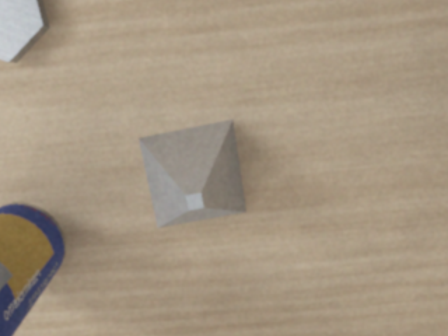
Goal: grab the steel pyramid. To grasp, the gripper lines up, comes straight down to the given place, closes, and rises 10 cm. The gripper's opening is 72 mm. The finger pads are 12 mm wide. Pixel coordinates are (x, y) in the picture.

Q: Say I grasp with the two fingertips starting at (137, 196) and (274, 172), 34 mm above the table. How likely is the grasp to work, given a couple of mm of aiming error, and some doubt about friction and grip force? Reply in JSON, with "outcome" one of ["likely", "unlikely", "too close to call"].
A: {"outcome": "too close to call"}
